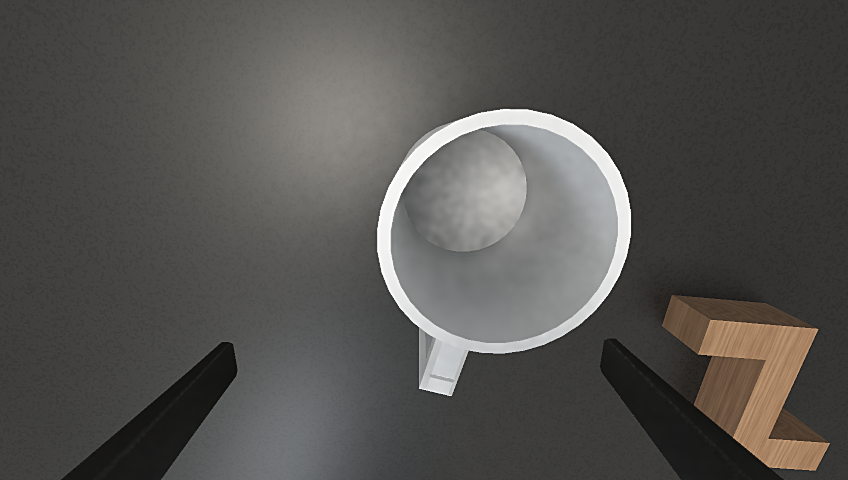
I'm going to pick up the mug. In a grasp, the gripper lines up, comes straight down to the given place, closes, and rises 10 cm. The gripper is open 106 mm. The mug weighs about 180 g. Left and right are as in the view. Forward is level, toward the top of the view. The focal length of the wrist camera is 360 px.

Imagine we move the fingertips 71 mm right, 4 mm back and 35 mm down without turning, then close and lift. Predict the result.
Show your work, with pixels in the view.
Open fingertips: (466, 309) and (737, 307)
Their height above the table: 56 mm
Way in: a finger hits the mug at (480, 347).
Answer: A finger hits the mug on the way in.
